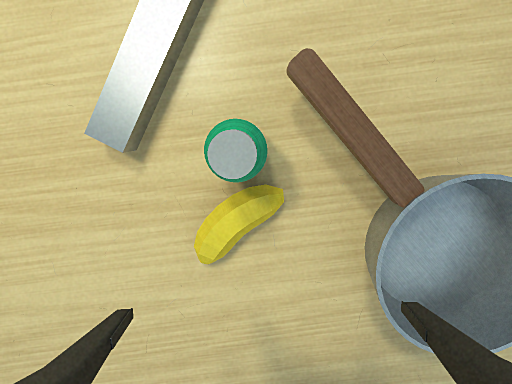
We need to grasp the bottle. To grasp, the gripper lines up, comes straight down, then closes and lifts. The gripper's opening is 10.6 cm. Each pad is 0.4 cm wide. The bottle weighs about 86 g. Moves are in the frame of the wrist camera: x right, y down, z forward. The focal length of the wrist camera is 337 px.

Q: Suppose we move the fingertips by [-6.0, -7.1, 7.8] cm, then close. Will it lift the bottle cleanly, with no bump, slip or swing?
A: No.

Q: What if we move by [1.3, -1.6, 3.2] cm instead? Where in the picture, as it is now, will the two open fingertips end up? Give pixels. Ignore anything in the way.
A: [183, 256] and [399, 250]

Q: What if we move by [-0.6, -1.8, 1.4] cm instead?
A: [131, 259] and [374, 253]
